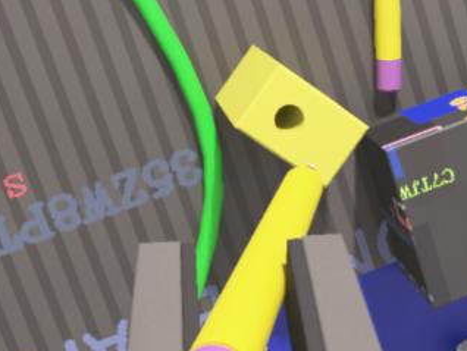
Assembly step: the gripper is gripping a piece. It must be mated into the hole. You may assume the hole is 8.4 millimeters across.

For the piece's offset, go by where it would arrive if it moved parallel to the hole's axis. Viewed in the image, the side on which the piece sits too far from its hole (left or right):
Left

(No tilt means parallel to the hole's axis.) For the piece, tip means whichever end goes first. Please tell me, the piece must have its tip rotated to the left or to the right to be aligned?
To the left.

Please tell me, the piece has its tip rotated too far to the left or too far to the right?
Too far to the right.
